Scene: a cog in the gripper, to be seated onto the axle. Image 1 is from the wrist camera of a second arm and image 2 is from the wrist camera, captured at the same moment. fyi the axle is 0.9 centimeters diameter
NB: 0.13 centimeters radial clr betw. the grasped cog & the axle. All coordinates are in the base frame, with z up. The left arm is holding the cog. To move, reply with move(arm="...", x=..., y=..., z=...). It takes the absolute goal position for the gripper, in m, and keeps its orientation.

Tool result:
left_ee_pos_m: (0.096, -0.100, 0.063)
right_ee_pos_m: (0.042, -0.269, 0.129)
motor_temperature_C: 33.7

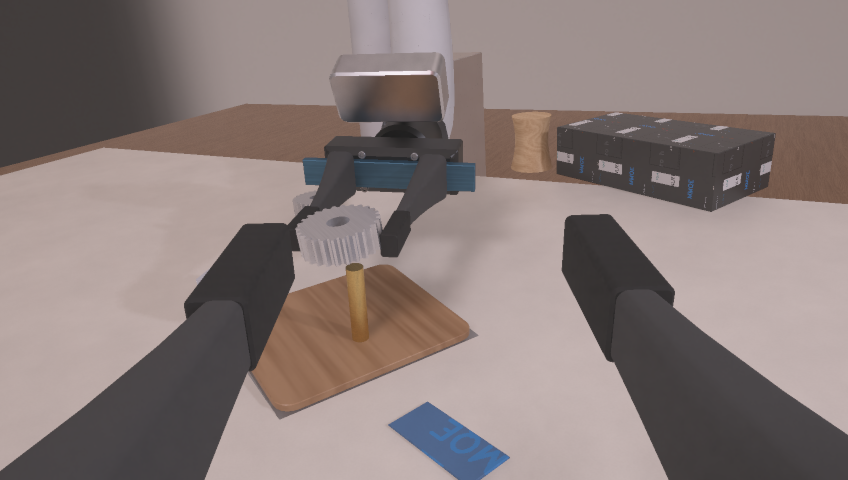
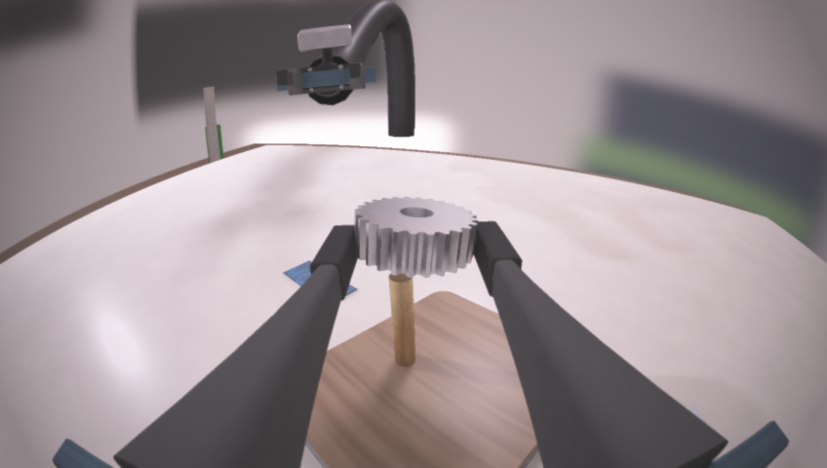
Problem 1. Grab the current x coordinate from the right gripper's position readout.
0.042 m
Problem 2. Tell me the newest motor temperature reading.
33.7 C
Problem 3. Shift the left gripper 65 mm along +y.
move(arm="left", x=0.096, y=-0.035, z=0.063)
